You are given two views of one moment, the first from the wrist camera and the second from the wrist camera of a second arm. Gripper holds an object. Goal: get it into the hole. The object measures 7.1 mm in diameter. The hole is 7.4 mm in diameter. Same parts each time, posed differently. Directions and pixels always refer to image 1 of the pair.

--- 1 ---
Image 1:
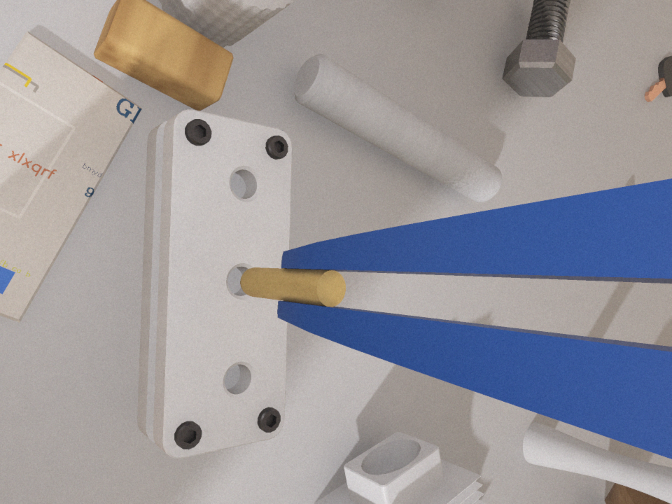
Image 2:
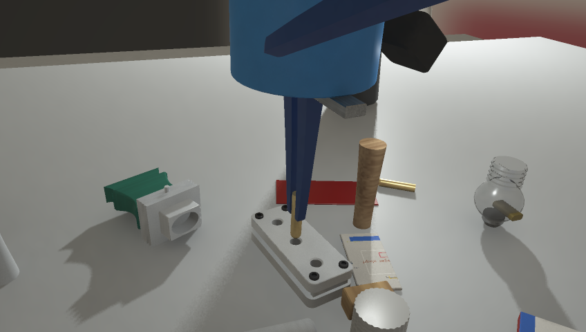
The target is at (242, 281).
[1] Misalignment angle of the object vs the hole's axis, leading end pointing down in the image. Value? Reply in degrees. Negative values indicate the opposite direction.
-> 0
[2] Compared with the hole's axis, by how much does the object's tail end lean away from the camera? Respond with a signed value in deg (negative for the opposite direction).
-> 0
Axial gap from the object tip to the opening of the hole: 2.7 mm

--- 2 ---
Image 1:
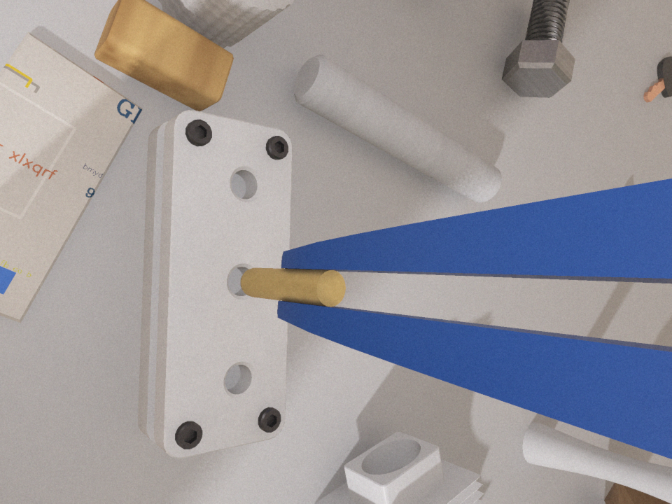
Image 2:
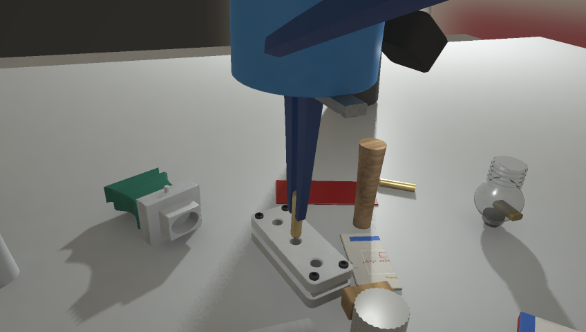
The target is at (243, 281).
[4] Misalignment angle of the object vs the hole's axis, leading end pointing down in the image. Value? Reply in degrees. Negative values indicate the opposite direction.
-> 0
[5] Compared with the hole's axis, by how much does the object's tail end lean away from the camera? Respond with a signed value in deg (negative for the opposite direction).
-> 0
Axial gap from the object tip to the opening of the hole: 2.9 mm

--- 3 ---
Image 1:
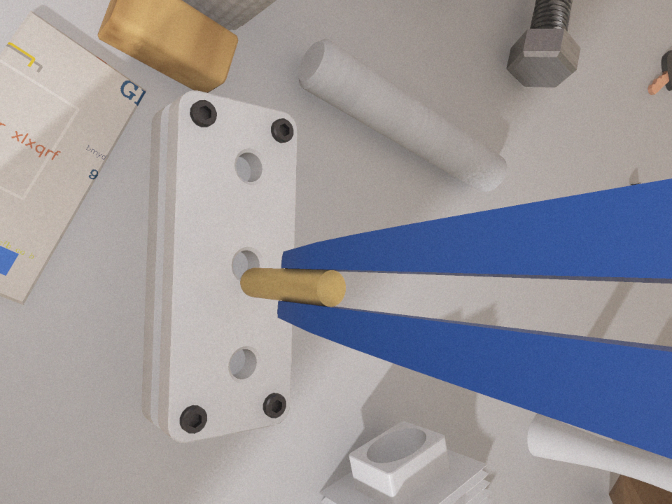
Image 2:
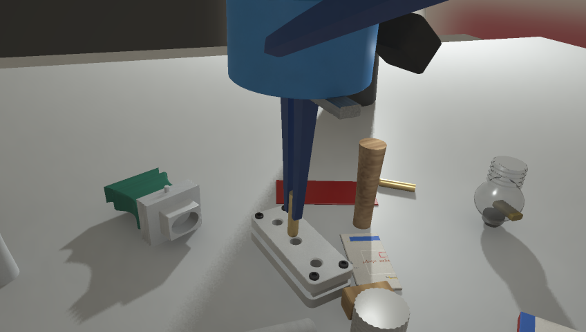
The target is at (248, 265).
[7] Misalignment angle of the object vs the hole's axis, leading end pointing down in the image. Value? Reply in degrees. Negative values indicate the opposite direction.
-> 0
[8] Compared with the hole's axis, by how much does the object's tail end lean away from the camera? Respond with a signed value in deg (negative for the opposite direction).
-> 0
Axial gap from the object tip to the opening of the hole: 0.8 mm

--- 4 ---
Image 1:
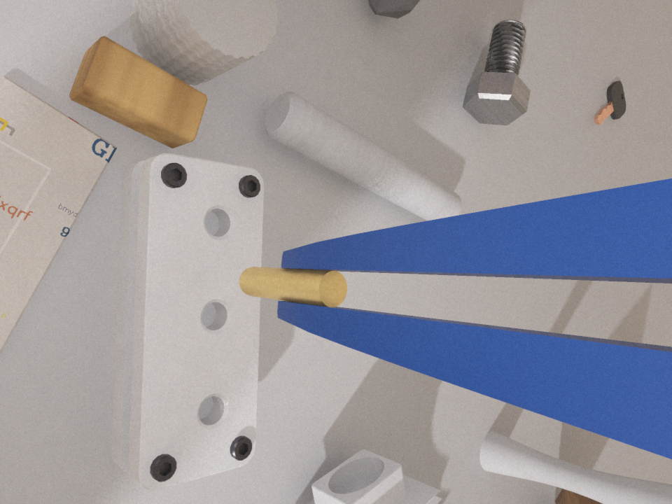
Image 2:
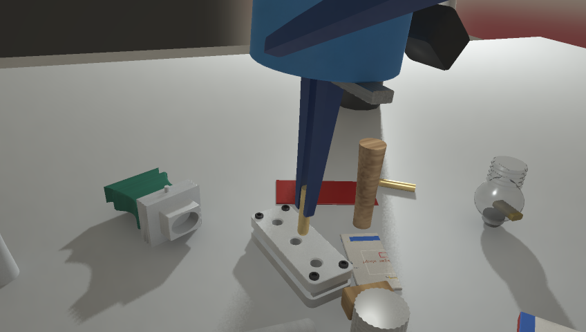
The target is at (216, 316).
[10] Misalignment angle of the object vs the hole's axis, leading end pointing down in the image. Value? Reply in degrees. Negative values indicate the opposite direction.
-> -1
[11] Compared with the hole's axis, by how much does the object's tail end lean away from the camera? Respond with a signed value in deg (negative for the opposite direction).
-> -3
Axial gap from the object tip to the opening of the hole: 11.8 mm
